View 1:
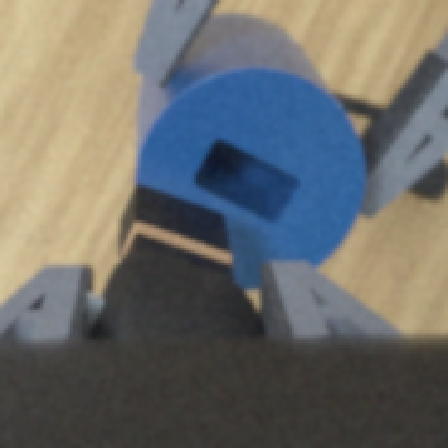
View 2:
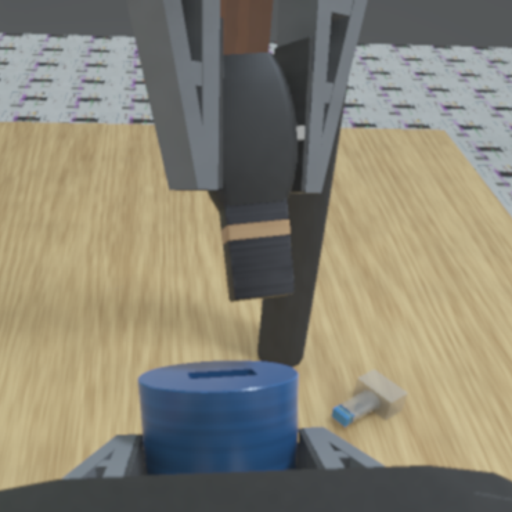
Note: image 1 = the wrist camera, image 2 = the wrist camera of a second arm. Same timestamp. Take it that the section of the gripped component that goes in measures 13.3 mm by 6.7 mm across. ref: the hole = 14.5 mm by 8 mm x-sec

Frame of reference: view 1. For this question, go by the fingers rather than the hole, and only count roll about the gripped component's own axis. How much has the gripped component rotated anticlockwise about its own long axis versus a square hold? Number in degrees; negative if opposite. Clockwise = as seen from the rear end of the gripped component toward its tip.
-23
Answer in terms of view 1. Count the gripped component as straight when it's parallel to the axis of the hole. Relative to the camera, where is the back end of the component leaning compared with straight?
Away from the camera
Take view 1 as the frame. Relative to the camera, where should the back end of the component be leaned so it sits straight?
Toward the camera
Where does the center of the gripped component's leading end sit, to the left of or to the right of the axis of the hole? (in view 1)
left
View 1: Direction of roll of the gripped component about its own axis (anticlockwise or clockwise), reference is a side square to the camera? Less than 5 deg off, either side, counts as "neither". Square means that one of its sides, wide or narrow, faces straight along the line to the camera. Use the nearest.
clockwise
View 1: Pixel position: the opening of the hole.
[246, 181]
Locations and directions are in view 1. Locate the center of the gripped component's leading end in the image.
[172, 217]
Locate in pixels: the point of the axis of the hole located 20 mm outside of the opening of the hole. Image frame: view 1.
[258, 225]
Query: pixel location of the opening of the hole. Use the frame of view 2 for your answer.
[221, 373]
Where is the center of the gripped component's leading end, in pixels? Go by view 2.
[261, 297]
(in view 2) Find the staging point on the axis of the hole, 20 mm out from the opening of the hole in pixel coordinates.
[218, 274]
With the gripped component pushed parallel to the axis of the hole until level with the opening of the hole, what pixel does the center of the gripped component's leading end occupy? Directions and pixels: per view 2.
[262, 366]
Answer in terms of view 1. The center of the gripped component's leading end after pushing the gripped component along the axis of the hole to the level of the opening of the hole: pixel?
[170, 185]
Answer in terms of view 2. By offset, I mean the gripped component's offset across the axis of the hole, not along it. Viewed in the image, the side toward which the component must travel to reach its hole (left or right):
Left
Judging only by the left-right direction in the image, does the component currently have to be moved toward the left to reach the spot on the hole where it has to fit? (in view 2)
Yes
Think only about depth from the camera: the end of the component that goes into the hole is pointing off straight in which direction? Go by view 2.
Toward the camera
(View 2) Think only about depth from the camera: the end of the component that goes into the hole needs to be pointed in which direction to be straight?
Away from the camera
